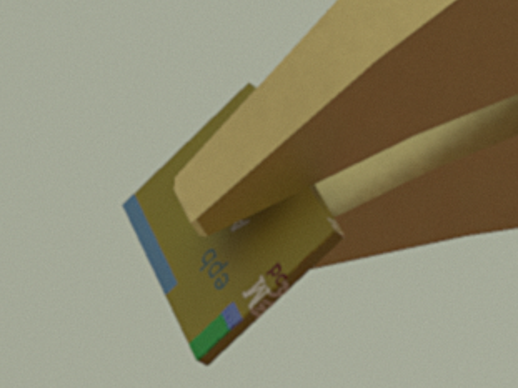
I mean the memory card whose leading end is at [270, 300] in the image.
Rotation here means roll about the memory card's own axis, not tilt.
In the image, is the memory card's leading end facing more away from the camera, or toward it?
Toward
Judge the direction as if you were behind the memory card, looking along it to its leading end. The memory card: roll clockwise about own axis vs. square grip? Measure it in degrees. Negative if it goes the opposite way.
19.2
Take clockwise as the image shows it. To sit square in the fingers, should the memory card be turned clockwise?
Yes
